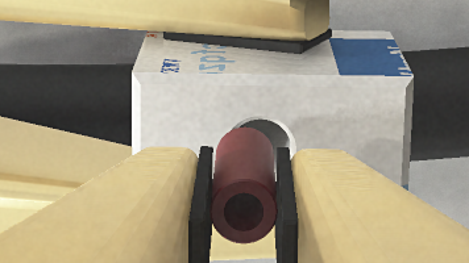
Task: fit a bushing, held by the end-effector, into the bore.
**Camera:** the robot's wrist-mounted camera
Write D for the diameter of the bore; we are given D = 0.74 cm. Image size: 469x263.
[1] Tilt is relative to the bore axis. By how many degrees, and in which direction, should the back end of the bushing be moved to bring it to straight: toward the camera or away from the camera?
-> 4°, away from the camera

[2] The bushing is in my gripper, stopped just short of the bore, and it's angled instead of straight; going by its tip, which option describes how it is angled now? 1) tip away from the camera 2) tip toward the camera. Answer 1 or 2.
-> 1

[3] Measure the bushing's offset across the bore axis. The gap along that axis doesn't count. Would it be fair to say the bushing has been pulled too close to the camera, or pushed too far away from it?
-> pulled
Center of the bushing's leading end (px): (244, 155)
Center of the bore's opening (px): (260, 150)
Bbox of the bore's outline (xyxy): [229, 121, 291, 179]
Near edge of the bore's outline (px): (259, 120)
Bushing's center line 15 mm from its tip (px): (243, 203)
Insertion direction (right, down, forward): [-0.02, -0.19, 0.98]
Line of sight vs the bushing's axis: 18 degrees
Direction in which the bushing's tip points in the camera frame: [-0.02, -0.13, 0.99]
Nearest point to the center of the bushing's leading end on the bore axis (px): (260, 170)
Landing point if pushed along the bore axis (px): (244, 135)
